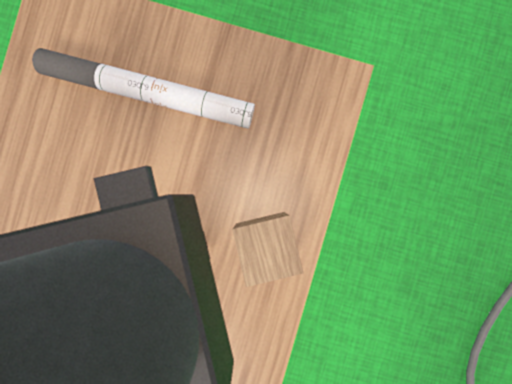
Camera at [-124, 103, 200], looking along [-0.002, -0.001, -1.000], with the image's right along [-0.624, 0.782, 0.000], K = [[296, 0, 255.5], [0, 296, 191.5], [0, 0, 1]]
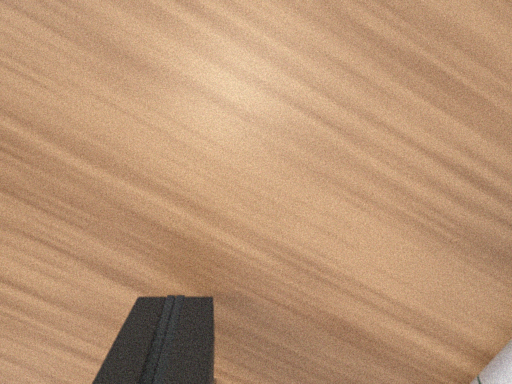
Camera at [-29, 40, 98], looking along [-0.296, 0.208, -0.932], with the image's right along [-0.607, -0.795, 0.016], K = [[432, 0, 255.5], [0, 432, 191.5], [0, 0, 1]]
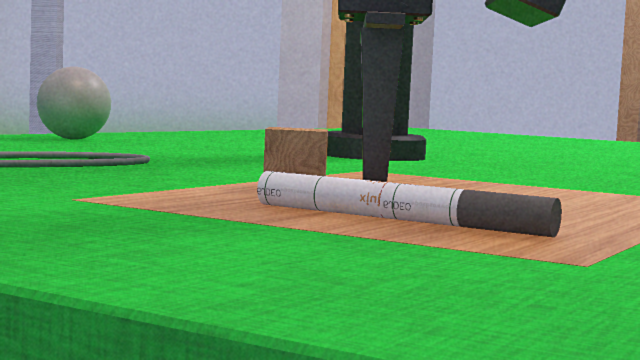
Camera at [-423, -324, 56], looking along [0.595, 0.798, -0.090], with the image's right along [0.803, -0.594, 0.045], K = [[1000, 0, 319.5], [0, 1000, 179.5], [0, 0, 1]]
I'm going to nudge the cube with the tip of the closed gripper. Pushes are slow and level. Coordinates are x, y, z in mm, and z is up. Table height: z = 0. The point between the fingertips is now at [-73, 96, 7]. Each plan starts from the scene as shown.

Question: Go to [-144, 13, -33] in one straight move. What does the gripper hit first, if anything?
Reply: The table

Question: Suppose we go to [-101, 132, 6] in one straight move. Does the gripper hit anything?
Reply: Yes.

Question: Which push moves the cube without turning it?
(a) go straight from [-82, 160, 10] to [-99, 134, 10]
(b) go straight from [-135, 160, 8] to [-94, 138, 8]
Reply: (a)

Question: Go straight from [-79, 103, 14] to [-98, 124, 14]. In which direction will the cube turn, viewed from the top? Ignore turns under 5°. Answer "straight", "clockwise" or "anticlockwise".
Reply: straight

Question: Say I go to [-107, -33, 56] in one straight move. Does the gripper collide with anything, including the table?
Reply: No

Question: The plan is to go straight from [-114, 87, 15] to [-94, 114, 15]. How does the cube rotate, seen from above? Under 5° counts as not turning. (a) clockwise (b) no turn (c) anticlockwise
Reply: c

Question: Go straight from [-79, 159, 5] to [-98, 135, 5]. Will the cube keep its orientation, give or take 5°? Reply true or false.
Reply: true

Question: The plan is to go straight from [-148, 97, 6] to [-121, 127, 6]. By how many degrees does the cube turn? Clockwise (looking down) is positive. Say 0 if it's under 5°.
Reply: 16

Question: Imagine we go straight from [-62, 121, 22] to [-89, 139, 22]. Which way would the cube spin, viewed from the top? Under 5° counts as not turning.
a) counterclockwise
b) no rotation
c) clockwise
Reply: a

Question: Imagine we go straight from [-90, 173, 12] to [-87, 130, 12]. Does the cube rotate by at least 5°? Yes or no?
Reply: Yes

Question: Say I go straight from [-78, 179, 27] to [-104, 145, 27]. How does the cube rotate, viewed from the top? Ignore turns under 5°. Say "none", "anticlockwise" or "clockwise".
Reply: anticlockwise

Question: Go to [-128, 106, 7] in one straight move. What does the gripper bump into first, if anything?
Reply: The cube

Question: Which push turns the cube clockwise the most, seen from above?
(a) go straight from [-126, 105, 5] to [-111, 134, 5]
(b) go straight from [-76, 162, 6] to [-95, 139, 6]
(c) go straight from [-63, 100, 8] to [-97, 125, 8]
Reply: (a)

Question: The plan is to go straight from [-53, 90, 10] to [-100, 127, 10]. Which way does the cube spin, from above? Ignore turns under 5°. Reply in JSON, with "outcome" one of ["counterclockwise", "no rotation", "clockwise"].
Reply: {"outcome": "no rotation"}

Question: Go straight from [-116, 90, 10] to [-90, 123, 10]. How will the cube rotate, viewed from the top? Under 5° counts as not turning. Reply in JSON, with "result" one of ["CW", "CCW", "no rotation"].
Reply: {"result": "CCW"}
